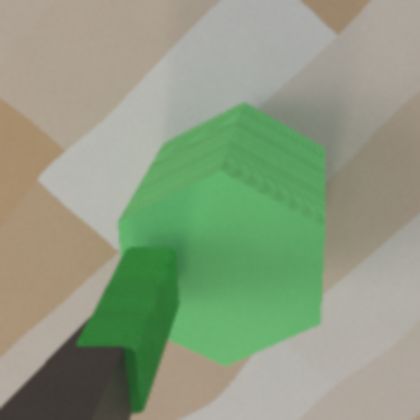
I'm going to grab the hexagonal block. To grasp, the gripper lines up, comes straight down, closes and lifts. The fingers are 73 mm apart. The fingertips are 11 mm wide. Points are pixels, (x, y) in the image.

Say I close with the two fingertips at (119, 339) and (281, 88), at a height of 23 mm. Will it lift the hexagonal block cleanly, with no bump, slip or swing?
Yes.
